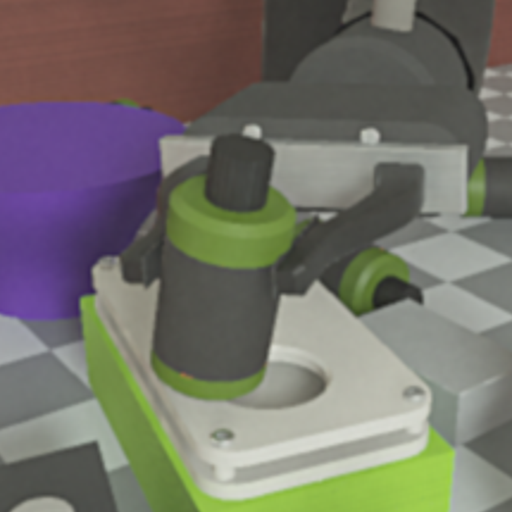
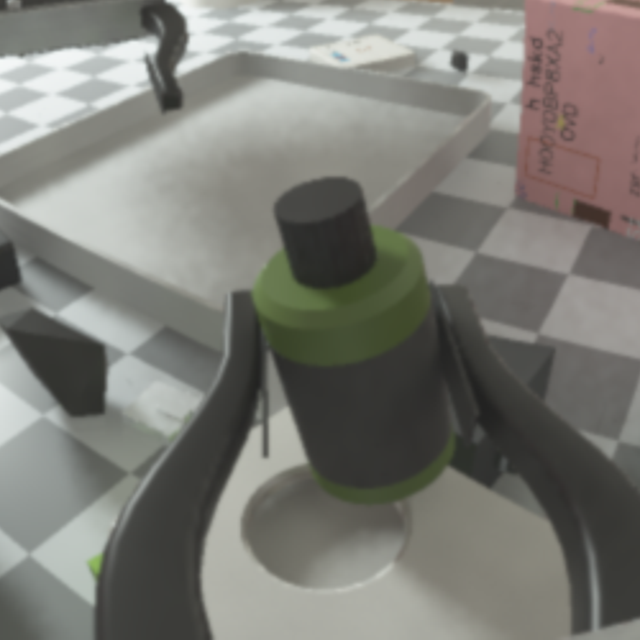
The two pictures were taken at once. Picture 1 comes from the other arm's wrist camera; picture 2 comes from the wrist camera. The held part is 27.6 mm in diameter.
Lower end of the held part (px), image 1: (207, 370)
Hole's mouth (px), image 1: (268, 375)
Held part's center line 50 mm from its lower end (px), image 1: (237, 183)
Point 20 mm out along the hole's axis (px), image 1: (268, 303)
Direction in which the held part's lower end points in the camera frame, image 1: [-0.19, 0.84, 0.51]
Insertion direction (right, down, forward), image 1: [-0.02, 0.90, 0.43]
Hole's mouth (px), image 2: (326, 522)
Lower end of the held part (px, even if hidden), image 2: (383, 455)
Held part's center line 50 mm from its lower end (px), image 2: (329, 244)
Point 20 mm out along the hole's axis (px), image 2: (325, 455)
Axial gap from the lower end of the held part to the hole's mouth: 5 mm
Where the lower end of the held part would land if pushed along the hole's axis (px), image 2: (382, 472)
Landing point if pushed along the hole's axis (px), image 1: (207, 390)

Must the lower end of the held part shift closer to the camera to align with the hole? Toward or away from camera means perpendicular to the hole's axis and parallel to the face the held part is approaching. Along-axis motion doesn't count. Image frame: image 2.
Yes

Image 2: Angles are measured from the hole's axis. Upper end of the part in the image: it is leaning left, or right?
left

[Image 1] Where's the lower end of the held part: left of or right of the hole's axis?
Left

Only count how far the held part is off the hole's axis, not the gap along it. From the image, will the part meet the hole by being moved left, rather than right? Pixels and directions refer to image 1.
No

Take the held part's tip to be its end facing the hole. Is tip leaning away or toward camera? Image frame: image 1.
away

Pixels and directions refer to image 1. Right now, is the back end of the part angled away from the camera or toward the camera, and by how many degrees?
Toward the camera, 6 degrees
